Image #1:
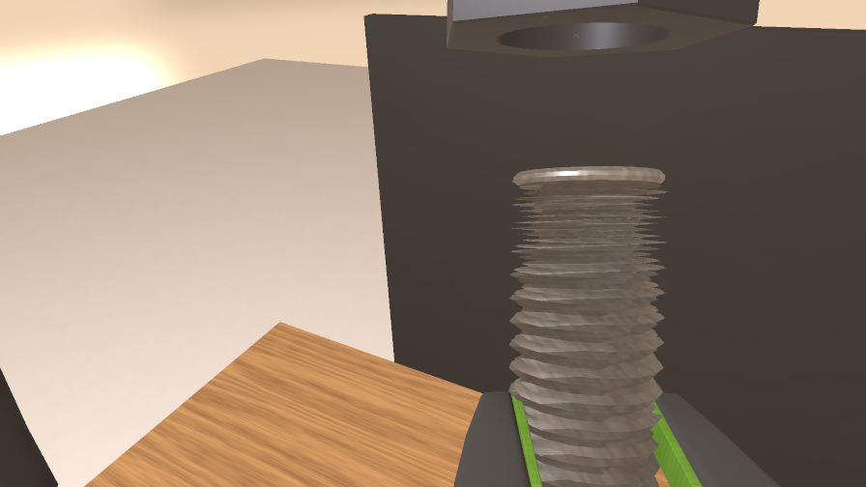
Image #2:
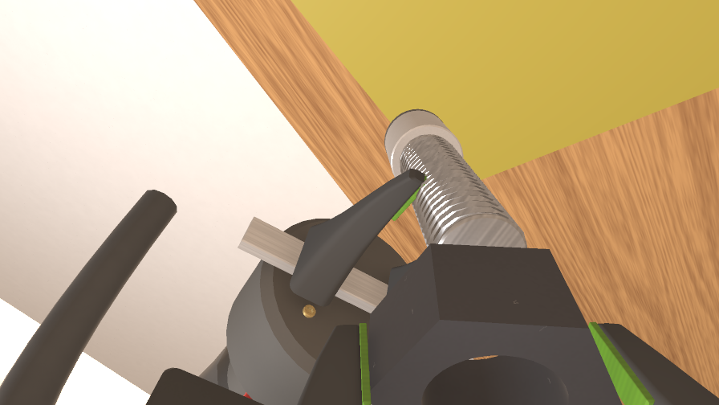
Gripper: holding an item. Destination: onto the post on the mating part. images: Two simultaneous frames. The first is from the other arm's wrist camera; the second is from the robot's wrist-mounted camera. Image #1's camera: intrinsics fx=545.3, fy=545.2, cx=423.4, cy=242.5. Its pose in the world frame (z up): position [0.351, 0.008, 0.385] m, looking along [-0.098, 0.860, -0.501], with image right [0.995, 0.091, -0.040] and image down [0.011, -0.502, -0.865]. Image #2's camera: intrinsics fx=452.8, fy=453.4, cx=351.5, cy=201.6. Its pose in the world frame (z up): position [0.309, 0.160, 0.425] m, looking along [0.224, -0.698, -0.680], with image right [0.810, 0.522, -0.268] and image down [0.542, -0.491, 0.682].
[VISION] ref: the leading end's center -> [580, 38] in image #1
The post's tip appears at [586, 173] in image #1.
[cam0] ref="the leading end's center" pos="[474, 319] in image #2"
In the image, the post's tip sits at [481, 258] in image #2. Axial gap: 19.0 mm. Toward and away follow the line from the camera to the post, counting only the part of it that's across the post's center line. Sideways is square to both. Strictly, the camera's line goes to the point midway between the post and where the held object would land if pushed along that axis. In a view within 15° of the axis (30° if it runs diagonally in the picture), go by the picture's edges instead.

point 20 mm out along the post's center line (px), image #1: [589, 46]
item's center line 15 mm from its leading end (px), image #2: [487, 379]
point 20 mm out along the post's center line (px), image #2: [508, 305]
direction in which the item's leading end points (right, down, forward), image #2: [0.08, -0.50, 0.86]
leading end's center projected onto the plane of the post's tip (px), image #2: [455, 272]
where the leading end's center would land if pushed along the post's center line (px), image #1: [577, 168]
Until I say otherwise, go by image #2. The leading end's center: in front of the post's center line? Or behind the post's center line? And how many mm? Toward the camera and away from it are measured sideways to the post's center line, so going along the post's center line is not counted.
behind, 0.8 mm
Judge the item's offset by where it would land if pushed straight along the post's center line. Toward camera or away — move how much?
0.8 mm toward the camera.
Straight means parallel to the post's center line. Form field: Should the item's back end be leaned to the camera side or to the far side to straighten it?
The back end should be leaned 5° to the camera side.
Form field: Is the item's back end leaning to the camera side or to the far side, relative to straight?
The back end leans 5° to the far side.
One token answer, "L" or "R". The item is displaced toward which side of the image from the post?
L
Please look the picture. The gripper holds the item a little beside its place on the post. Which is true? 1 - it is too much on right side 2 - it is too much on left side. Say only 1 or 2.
2
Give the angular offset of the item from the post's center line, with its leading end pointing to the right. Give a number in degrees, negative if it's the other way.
+8
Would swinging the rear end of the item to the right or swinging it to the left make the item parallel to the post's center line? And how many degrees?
right, 8 deg
